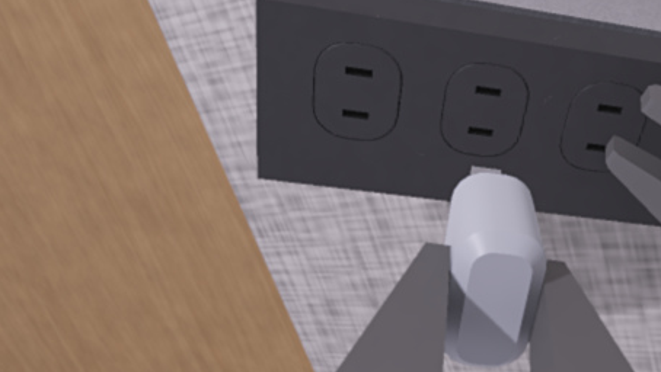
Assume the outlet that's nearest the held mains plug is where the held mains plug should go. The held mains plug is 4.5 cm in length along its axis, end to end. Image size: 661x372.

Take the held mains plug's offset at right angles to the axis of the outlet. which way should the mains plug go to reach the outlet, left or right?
right
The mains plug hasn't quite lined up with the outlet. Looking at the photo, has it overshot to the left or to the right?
It has overshot to the left.
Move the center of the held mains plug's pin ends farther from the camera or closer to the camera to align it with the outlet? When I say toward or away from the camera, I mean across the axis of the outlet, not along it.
Farther
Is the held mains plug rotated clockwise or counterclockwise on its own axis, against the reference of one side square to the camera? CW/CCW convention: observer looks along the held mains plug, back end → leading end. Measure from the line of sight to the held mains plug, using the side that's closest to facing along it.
Clockwise
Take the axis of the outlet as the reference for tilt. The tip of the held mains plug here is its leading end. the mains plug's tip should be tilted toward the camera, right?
yes
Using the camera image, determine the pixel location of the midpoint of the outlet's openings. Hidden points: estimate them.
[484, 111]
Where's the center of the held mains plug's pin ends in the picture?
[481, 196]
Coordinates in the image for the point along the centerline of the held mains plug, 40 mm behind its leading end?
[491, 296]
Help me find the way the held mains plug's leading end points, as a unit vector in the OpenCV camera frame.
[-0.09, -0.47, 0.88]
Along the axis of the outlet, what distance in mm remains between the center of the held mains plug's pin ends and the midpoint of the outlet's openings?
48 mm
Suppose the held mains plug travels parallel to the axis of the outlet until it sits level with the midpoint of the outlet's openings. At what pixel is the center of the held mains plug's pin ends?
[474, 99]
